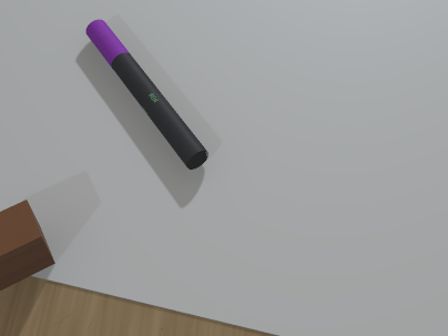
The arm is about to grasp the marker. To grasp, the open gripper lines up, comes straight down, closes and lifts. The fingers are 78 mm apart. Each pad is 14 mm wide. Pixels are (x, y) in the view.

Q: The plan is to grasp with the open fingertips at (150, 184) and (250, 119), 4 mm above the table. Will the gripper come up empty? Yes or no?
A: No
